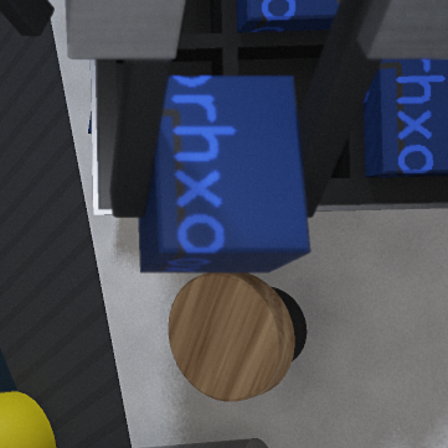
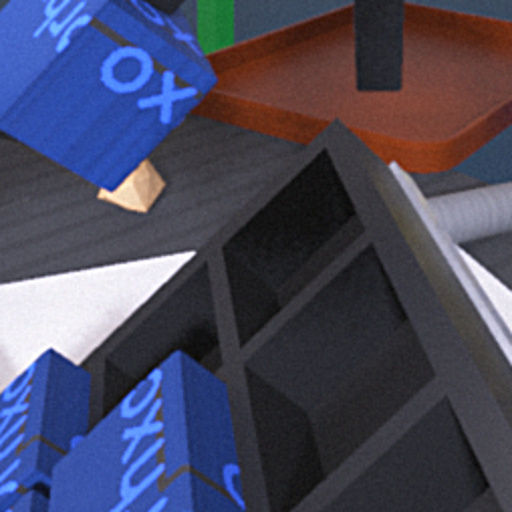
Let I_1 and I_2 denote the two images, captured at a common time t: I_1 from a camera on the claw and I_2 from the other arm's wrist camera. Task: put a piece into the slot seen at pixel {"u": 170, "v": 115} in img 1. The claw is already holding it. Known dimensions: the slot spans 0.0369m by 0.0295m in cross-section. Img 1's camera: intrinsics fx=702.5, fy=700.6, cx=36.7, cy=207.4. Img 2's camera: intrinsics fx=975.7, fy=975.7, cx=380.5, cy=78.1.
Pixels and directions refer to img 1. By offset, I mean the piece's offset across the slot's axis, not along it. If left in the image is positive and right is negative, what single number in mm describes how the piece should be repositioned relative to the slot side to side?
+2.2 mm
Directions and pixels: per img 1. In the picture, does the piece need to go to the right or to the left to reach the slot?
It needs to go to the left.
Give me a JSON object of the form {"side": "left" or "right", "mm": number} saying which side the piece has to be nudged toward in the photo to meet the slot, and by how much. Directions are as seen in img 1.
{"side": "left", "mm": 2.2}
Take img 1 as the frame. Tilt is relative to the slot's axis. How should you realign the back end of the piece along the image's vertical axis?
Tilt it down
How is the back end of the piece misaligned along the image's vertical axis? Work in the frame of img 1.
Tilted up
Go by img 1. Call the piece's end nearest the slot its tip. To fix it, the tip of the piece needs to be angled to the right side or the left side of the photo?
It needs to be angled to the right side.
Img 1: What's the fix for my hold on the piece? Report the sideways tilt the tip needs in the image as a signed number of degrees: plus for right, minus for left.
3.1°
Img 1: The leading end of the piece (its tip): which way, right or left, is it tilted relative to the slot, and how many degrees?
Left, 3.1°
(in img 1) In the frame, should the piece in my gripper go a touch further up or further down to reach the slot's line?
up
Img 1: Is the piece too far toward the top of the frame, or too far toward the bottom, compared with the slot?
Too far toward the bottom
